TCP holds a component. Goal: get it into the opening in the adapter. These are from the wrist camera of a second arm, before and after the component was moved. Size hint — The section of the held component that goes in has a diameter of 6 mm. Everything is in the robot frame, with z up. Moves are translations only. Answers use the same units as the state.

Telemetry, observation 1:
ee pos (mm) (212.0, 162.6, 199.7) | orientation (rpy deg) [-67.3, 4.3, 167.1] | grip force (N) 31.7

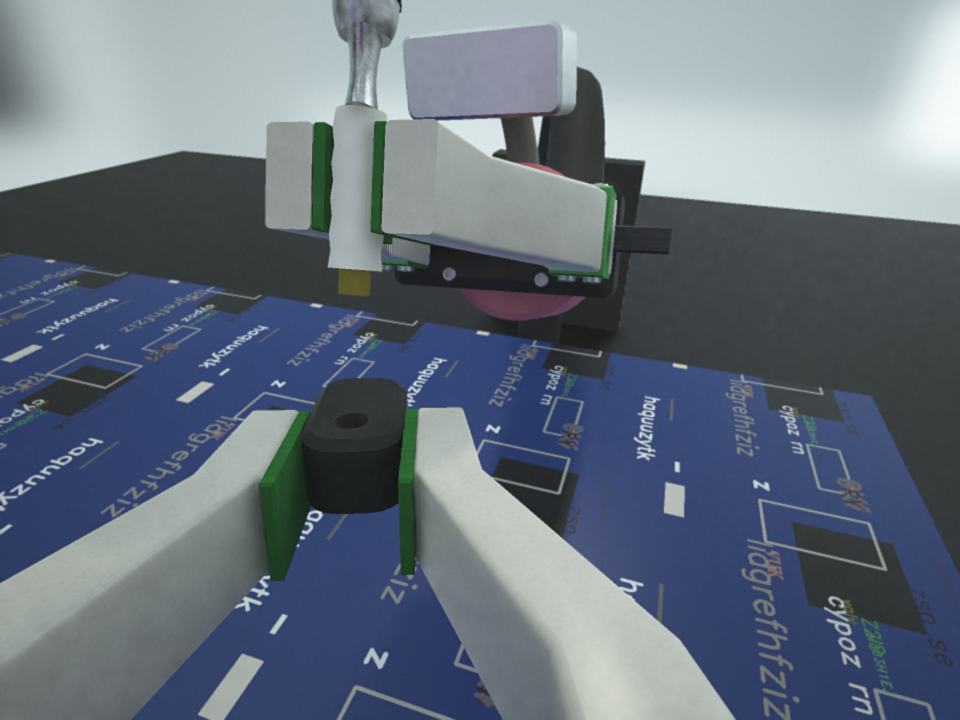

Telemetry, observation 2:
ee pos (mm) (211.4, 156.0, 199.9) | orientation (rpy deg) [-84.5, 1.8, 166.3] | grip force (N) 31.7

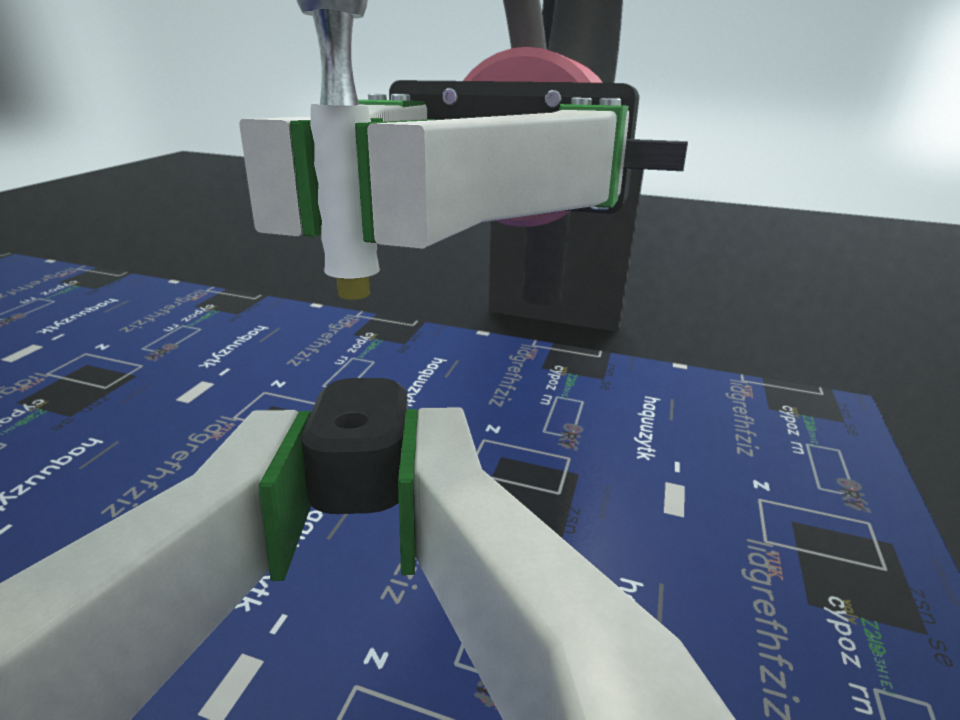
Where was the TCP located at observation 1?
(212.0, 162.6, 199.7)

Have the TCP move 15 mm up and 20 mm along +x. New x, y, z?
(231.4, 156.0, 214.9)

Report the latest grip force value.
31.7 N
